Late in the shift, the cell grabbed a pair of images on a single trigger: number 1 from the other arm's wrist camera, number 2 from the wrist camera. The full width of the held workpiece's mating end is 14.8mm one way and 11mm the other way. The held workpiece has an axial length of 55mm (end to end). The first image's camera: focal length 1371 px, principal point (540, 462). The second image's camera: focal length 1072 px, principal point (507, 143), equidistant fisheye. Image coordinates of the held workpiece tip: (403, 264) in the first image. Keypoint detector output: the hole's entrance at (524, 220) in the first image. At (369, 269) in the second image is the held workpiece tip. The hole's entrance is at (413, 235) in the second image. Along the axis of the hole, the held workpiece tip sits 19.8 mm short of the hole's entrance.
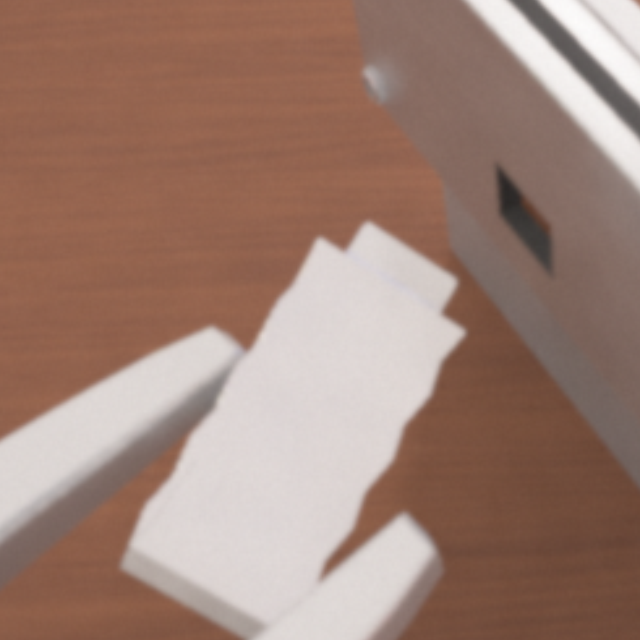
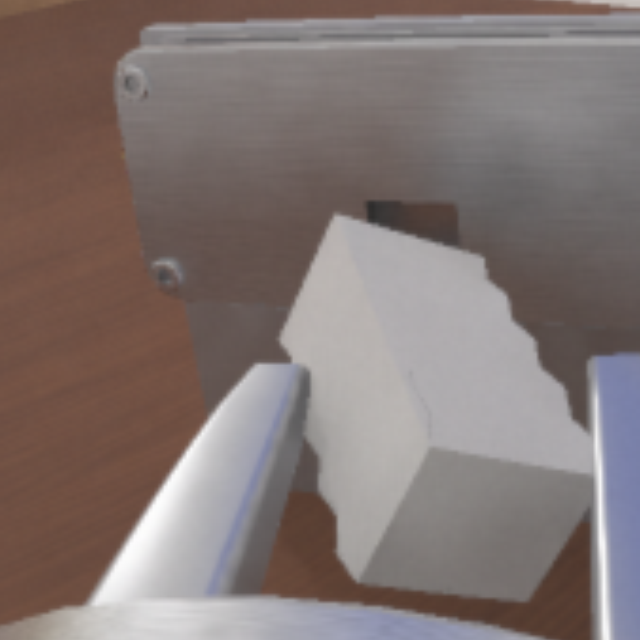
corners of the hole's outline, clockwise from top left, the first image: (494, 160), (551, 226), (553, 280), (499, 215)
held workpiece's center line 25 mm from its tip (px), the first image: (314, 408)
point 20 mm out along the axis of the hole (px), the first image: (404, 278)
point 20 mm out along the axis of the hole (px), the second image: (371, 288)
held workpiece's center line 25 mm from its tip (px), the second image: (411, 369)
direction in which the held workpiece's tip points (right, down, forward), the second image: [-0.32, -0.40, 0.86]
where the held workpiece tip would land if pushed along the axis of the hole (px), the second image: (411, 218)
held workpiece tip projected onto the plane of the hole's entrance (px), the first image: (523, 206)
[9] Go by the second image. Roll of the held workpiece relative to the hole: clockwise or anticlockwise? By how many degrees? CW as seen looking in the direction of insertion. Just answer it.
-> clockwise, 30°
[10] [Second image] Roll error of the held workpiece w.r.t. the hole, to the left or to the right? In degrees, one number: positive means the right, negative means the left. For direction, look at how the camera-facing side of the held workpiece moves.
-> 30
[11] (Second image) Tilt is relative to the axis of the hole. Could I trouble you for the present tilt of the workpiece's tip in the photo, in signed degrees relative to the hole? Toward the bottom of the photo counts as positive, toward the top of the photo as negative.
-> -6°
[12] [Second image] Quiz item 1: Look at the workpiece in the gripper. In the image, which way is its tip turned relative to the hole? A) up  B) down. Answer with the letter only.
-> A
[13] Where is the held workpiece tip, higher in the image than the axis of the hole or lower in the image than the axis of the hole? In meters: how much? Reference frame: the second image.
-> higher, 0.003 m
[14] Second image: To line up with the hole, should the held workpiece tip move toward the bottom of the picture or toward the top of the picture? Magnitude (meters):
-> down, 0.003 m
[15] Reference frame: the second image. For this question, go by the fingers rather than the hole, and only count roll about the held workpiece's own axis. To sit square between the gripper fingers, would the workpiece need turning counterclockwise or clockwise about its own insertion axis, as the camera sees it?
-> Counterclockwise
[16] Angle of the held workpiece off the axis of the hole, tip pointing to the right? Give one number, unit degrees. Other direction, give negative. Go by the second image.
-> -32
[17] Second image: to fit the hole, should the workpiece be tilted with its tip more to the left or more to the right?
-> right
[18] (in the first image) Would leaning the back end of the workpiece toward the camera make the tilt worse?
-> Yes
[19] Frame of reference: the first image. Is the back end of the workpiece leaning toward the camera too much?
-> Yes
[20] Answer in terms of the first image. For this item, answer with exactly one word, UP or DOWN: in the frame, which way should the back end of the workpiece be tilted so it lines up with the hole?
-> UP
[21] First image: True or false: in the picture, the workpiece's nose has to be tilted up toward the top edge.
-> False
